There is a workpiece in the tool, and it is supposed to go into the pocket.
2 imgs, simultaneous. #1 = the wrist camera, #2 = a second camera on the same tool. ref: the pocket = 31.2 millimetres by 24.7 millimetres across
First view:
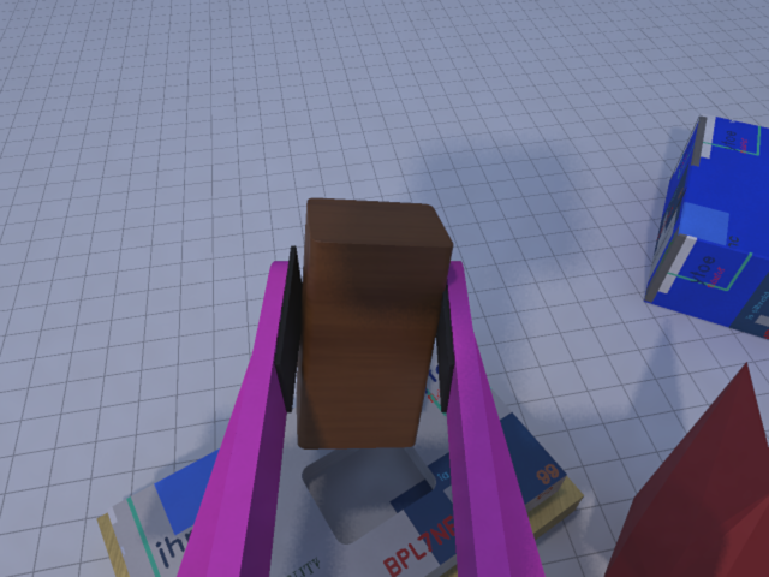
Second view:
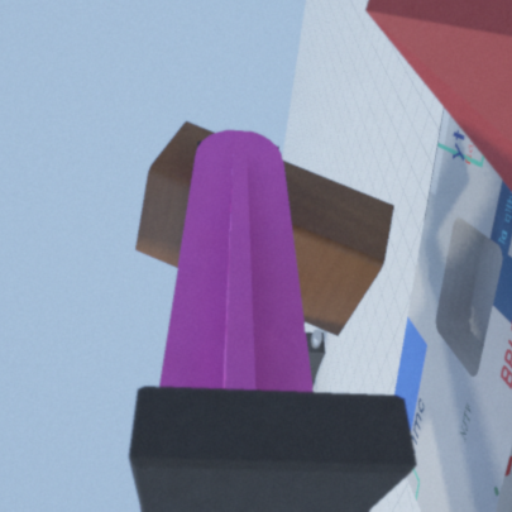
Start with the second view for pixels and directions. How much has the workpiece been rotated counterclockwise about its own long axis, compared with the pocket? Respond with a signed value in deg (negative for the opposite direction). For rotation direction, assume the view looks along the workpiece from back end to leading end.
-26
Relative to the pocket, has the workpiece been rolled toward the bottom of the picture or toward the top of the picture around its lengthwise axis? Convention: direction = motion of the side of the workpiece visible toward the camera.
Down
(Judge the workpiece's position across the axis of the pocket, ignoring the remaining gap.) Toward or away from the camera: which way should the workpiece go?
Toward the camera
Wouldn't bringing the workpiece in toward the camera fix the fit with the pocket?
Yes
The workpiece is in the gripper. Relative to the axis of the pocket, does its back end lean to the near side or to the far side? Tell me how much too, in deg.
5° to the far side
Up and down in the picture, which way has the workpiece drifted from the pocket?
Up
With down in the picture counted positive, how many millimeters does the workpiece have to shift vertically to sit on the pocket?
4 mm
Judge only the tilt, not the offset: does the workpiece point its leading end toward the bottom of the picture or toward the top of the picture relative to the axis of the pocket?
Down
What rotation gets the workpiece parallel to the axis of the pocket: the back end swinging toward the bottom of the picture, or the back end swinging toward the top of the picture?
Down
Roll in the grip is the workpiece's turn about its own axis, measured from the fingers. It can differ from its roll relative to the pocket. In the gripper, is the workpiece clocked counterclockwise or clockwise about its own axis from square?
Counterclockwise
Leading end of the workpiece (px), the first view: (353, 416)
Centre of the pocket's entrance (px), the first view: (368, 478)
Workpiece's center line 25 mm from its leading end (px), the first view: (363, 336)
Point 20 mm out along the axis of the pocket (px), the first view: (367, 445)
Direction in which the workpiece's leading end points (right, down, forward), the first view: [-0.12, 0.86, 0.49]
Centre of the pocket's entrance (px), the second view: (464, 293)
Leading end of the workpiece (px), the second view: (365, 271)
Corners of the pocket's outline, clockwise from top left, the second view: (455, 213), (504, 249), (475, 382), (434, 326)
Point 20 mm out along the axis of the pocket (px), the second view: (380, 289)
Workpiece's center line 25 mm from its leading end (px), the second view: (270, 232)
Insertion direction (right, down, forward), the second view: [1.00, 0.06, 0.07]
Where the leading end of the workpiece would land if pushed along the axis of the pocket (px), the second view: (451, 275)
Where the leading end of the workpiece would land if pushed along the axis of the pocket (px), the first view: (356, 453)
